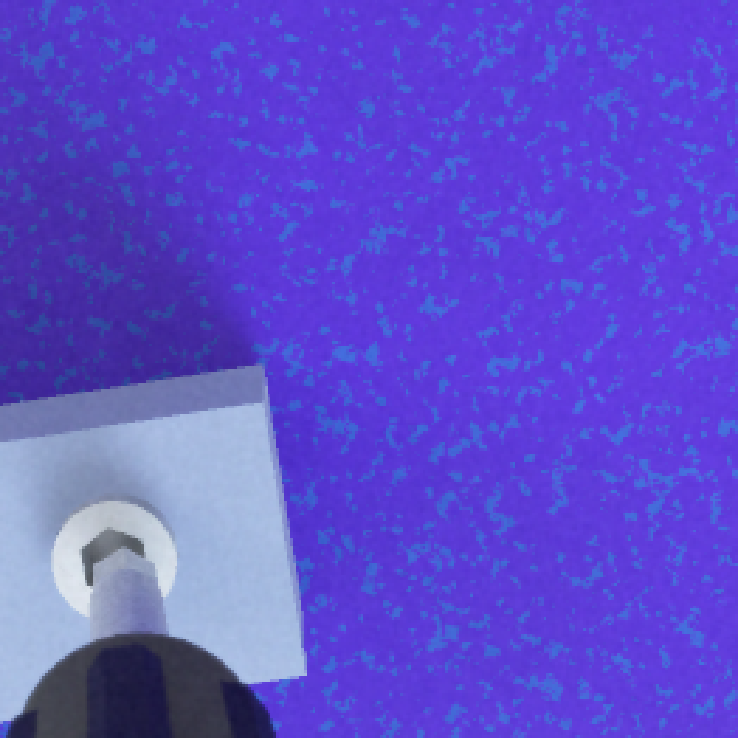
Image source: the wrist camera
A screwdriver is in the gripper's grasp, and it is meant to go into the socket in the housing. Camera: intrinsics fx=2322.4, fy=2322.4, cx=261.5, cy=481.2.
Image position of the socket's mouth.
(114, 562)
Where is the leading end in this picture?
(124, 580)
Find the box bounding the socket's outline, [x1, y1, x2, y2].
[80, 528, 147, 596]
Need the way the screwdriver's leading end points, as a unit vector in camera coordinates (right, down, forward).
[-0.08, -0.17, 0.98]
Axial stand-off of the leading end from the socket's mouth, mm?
Unclear when looking along the axis: roughly 0 to 13 mm. A look from the side would help.
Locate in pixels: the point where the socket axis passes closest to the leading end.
(112, 569)
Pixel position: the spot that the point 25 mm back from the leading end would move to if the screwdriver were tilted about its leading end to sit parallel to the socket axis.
(105, 646)
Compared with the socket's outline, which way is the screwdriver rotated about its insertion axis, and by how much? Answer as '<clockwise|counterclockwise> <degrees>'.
clockwise 9
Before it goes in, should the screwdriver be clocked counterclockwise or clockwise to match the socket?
counterclockwise
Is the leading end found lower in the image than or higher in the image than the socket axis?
lower
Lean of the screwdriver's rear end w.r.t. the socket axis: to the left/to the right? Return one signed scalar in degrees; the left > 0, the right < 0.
-4
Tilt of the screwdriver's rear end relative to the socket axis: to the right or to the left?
right
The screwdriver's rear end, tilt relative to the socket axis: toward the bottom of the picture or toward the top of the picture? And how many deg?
0 degrees
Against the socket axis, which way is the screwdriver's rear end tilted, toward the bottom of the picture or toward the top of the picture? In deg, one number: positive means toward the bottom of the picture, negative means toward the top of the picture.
0
